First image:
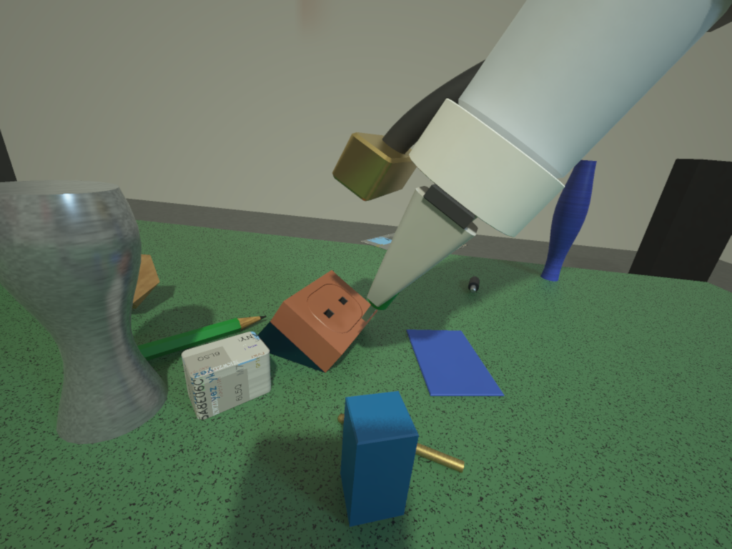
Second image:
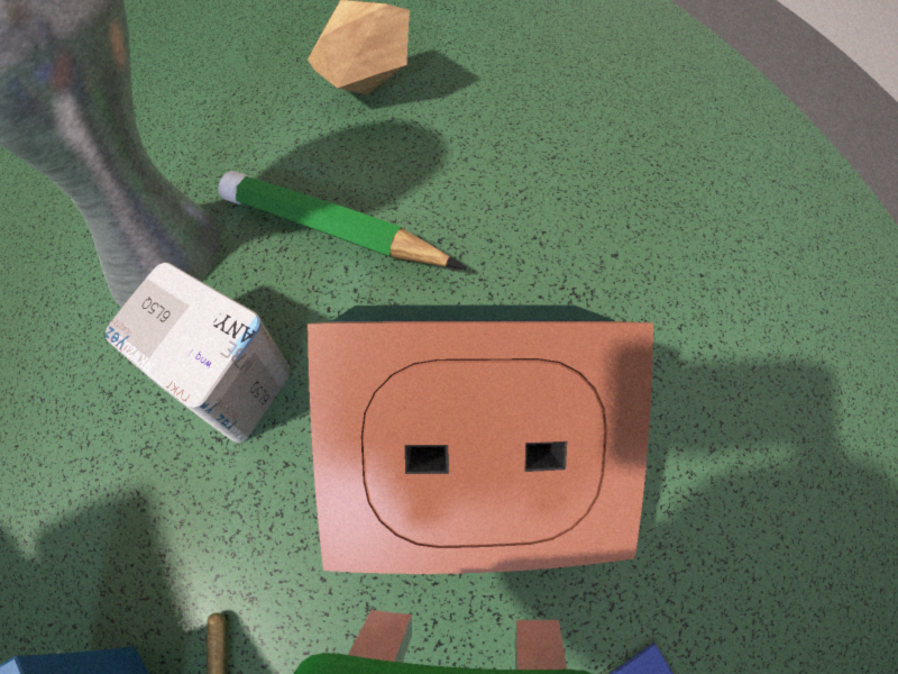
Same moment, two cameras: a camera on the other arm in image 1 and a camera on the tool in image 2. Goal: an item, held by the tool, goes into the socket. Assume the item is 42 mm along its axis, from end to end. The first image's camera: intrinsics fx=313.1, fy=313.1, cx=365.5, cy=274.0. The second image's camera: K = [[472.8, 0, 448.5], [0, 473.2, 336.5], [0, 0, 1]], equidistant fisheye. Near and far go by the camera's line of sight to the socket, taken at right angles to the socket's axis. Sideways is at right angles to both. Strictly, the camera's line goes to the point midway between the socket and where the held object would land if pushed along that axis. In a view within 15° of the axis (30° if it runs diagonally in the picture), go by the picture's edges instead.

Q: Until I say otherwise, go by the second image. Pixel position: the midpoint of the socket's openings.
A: [487, 458]

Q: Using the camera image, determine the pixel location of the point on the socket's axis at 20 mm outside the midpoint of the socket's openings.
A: [502, 500]

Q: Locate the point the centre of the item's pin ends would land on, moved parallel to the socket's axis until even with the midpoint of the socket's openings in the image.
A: [456, 557]

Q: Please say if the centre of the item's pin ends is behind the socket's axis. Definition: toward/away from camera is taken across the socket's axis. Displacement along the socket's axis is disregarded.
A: yes

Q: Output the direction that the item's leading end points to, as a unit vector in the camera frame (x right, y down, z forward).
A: [0.11, 0.01, 0.99]

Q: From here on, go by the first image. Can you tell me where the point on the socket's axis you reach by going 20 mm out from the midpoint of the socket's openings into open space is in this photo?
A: [351, 287]

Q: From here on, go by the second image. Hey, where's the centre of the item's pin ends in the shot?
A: [463, 627]

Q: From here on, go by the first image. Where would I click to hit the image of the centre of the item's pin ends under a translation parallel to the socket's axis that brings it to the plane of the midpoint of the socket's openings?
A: [354, 329]

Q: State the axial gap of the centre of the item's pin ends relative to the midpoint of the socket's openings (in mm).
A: 23 mm

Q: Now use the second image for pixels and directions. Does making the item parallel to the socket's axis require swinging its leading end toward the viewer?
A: yes

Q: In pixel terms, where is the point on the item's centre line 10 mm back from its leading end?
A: [457, 666]

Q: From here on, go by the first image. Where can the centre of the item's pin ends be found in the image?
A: [373, 309]

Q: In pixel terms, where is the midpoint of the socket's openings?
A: [336, 306]

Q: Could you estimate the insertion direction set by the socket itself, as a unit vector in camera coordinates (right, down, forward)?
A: [-0.54, 0.68, 0.49]

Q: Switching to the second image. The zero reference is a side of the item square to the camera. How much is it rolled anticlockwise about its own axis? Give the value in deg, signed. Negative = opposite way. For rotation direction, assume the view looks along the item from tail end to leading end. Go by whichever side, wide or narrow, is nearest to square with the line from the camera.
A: +6.1

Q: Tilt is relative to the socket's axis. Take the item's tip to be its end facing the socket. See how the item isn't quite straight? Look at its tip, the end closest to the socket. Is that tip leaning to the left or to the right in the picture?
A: Right

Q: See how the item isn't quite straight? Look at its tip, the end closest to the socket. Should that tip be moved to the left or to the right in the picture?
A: Left

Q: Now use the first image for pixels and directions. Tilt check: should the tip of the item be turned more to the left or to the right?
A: left
